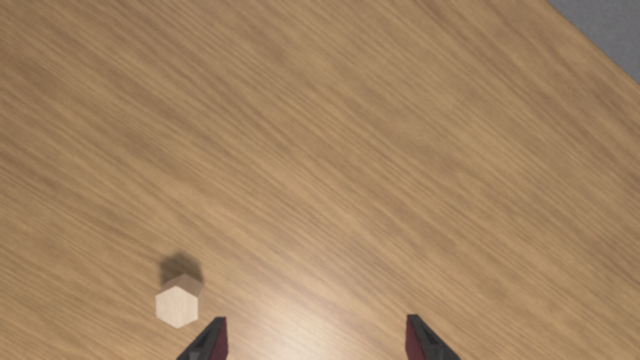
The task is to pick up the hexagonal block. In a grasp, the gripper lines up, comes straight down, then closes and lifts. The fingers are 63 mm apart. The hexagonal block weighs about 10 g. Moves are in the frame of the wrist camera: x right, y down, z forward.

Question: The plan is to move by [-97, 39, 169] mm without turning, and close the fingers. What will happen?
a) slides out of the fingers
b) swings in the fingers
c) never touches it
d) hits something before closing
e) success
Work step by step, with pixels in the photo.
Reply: Open fingertips: [153, 300] and [234, 299]
Their height above the table: 10 mm
Way in: clear.
The fingers overlap it by 10 mm from their tips.
Width at the pads: 30 mm
Once gripped, the pads press on it head-on.
Weight: about 10 g
Center of mass: [181, 300], 1 mm horizontally from the middle of where it's gripped
The pads can hold that.
Answer: e
